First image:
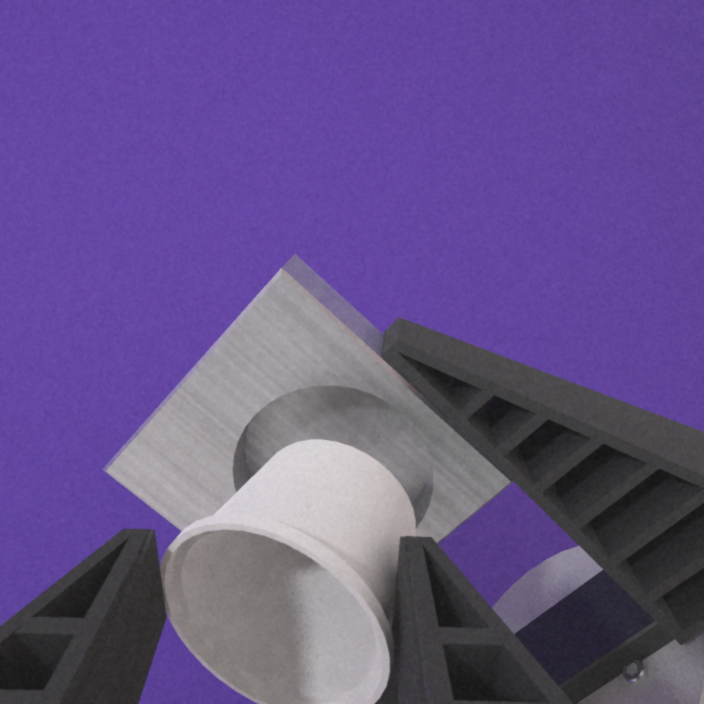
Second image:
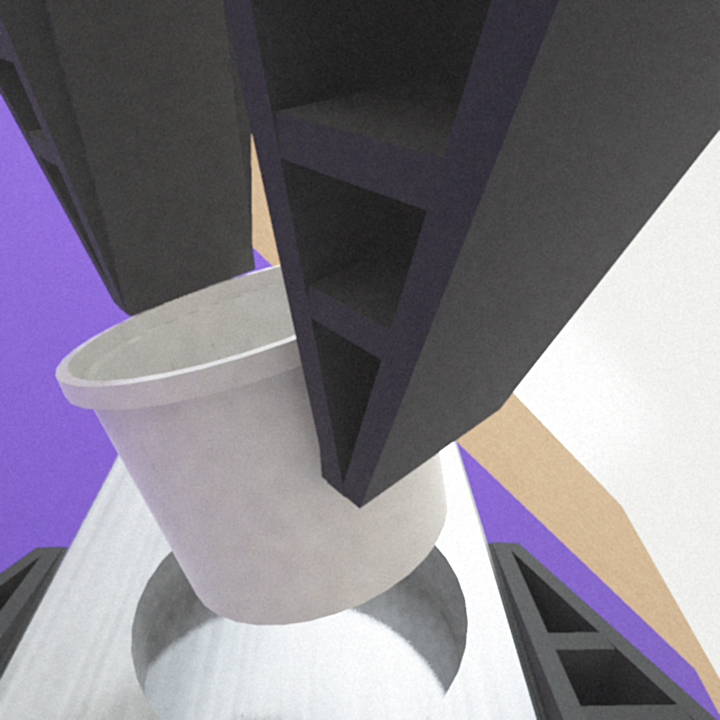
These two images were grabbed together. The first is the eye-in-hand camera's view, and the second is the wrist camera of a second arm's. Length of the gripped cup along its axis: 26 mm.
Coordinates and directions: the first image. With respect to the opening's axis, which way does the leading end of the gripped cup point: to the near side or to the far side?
near side
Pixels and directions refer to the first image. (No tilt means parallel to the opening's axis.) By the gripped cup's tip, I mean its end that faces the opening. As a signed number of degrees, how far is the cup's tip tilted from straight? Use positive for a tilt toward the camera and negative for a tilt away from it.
+9°
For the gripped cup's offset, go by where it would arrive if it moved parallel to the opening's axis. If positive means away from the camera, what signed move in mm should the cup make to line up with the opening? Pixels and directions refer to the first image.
+1.4 mm
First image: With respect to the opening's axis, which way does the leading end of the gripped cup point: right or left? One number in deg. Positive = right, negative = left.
15
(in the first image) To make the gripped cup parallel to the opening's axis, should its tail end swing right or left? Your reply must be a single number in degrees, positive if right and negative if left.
15
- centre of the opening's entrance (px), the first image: (331, 479)
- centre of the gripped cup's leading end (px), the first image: (335, 510)
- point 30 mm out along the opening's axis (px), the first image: (311, 583)
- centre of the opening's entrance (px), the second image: (302, 600)
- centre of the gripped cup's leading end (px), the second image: (318, 524)
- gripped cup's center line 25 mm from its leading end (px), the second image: (247, 315)
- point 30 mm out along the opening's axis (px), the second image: (294, 385)
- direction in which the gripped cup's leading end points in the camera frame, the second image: [0.26, 0.91, 0.33]
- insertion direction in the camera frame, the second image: [-0.01, 0.89, 0.46]
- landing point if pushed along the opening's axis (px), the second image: (320, 604)
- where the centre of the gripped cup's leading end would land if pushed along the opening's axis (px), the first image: (341, 474)
